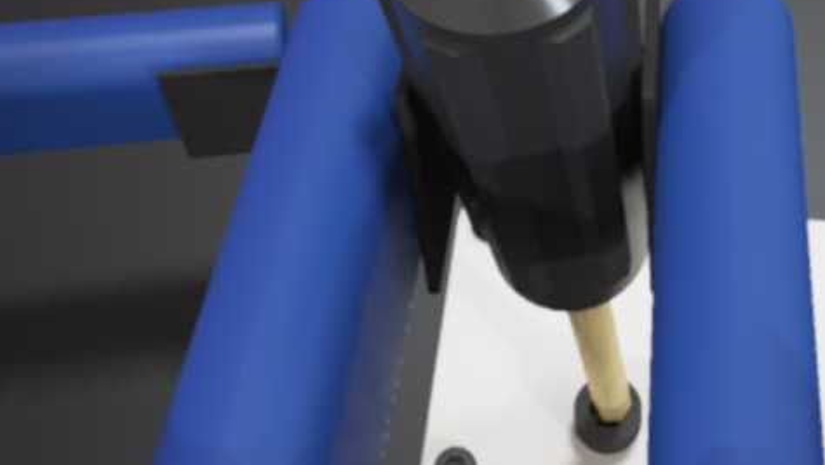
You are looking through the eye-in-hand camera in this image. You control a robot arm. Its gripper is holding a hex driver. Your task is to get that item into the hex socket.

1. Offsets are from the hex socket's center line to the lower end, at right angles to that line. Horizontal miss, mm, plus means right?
0.8 mm

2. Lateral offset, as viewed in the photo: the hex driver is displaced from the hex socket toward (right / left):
Right

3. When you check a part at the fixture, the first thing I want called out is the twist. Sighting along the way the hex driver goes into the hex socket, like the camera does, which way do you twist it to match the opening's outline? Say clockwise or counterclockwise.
clockwise

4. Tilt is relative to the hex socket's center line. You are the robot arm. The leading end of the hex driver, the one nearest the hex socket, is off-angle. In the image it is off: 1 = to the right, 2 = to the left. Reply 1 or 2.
1

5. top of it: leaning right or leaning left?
left

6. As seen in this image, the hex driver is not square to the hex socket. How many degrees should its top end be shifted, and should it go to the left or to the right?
3 degrees, to the right
